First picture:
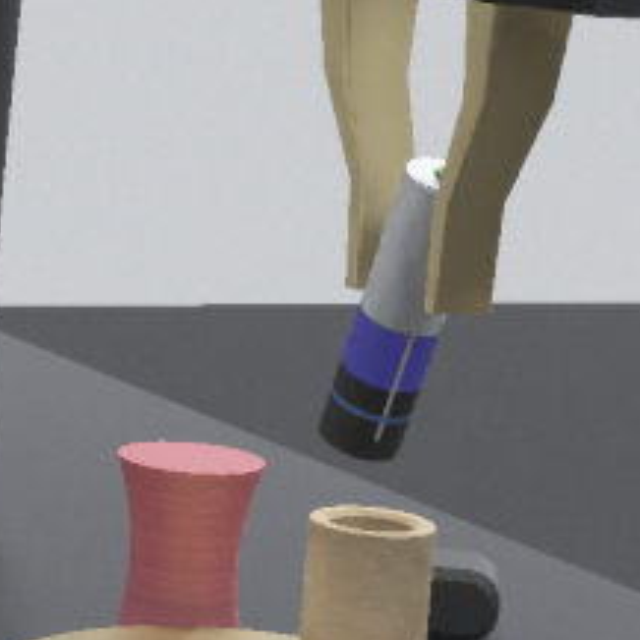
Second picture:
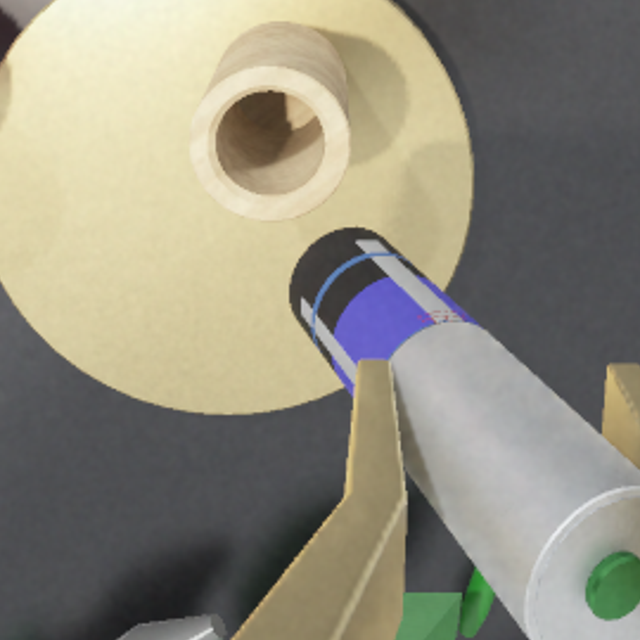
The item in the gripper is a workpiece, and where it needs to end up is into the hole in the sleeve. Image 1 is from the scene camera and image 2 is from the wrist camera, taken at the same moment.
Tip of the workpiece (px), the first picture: (358, 439)
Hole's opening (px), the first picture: (372, 520)
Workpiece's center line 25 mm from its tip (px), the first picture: (391, 341)
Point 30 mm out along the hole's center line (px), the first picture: (383, 388)
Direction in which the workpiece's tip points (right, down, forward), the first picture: [-0.26, 0.89, 0.37]
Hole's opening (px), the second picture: (269, 146)
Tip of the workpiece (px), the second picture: (344, 282)
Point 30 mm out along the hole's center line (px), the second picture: (257, 213)
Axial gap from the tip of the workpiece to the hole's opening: 21.5 mm
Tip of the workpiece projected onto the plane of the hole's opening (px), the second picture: (341, 226)
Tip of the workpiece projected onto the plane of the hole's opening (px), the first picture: (349, 537)
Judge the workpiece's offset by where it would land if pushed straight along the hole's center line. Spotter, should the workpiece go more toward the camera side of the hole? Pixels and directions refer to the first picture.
No
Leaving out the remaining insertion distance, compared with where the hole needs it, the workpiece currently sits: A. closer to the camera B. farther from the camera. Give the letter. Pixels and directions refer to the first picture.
A
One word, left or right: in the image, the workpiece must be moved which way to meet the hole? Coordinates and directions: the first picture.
right
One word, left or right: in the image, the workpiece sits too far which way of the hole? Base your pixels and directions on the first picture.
left
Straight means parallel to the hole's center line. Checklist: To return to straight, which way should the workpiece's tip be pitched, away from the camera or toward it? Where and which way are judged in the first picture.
The tip should be pitched 17° toward the camera.
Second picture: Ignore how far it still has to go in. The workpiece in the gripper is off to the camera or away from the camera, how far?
Away from the camera, 14.0 mm.
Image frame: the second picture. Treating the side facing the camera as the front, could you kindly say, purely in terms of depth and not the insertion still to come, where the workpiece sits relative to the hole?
Behind it
